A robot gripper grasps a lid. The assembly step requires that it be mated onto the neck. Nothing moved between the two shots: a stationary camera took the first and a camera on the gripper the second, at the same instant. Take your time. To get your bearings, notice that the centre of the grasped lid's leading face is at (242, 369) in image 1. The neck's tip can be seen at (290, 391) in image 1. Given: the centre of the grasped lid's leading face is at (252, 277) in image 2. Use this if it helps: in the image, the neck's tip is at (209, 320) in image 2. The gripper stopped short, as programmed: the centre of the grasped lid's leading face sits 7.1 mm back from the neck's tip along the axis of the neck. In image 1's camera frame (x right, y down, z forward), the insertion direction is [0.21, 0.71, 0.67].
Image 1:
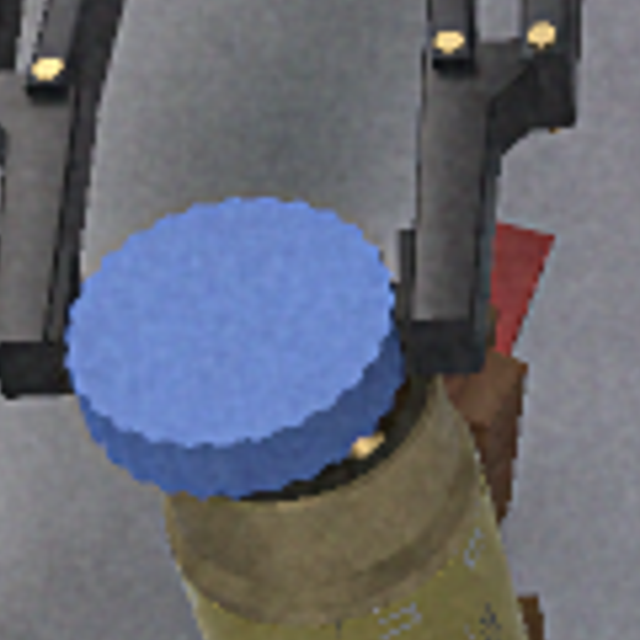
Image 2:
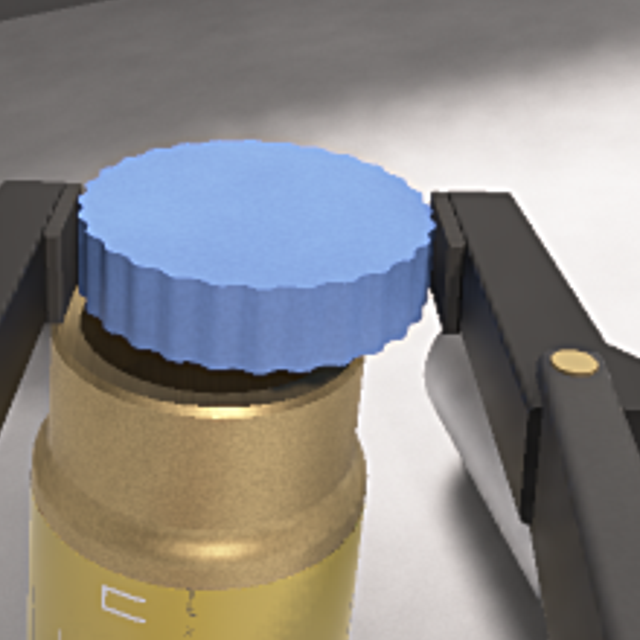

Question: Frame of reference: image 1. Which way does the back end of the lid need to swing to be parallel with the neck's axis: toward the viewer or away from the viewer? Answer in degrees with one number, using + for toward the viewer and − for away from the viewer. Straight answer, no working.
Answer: -0.5
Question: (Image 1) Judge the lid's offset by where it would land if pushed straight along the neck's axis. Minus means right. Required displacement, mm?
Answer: -6.0 mm
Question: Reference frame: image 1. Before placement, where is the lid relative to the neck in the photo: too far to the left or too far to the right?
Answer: It's too far to the left.
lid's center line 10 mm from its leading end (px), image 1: (230, 326)
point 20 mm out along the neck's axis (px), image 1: (263, 306)
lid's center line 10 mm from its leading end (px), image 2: (255, 216)
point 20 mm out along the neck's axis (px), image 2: (218, 198)
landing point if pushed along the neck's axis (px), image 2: (249, 320)
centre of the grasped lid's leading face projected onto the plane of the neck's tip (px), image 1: (252, 399)
